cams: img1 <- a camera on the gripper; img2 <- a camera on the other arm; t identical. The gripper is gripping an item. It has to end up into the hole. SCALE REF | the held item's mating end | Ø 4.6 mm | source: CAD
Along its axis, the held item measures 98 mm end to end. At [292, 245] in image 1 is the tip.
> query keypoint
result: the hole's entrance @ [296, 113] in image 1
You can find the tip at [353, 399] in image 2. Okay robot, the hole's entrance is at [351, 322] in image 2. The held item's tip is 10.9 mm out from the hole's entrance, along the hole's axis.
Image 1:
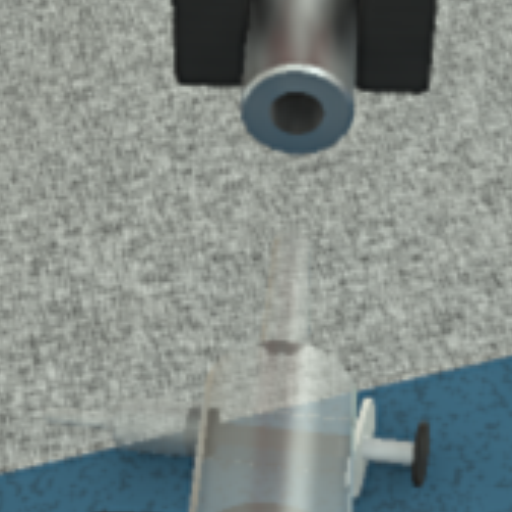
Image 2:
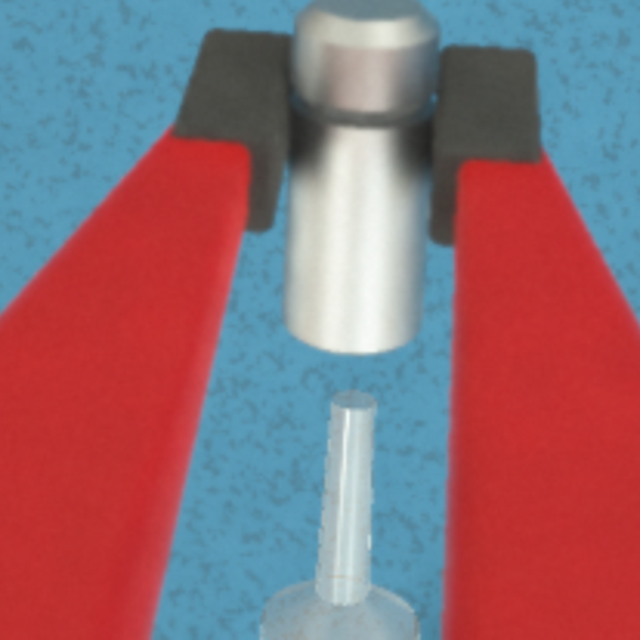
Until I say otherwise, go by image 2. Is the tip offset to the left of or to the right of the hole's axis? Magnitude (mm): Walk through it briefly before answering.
Tip at [353, 399], hole at [351, 322]
Gap along the axis ≈ 10.9 mm
Pushed straight in, it lands at [359, 281]
Its miss has a component of 6.0 px to the right
Scale that way ≈ 12.41 px/mm
Offset = 6.0 / 12.41 = 0.5 mm
Answer: Right, 0.5 mm
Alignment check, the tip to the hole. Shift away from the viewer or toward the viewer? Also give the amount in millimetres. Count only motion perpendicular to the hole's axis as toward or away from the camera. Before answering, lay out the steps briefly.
Image 2: tip at [353, 399], hole at [351, 322]
Image 1: tip at [292, 245], hole at [296, 113]
Let g be the gap along the axis, d the offset away from image 2's camera, and s the offset to the right in image 2
s ≈ 0.5 mm
In image 2 it looks 6.3 mm out along the axis: 0.89 g - 0.47 d = 6.3
In image 1 it looks 12.5 mm out along the axis: 0.64 g + 0.77 d = 12.5
Solving: g = 10.9 mm, d = 7.2 mm
Answer: Toward, 7.2 mm
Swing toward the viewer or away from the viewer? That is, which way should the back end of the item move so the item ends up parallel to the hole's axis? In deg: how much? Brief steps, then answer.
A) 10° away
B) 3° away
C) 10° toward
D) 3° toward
Tip at [353, 399]
20 mm back along its center line: [340, 614]
If it were straight, that would be at [342, 606]
The difference has a component of 8.2 px toward the viewer
At about 7.12 px/mm, that's 8.2 / 7.12 = 1.2 mm
Its back end leans asin(1.2 / 20) = 3° that way, so its tip points away from the viewer
Answer: B
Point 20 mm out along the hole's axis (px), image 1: [286, 256]
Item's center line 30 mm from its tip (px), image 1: [273, 473]
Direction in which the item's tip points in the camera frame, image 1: [0.08, -0.70, 0.71]
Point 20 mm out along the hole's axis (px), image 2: [340, 544]
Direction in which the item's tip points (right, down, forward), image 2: [0.05, -0.98, -0.21]
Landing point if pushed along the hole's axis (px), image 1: [297, 169]
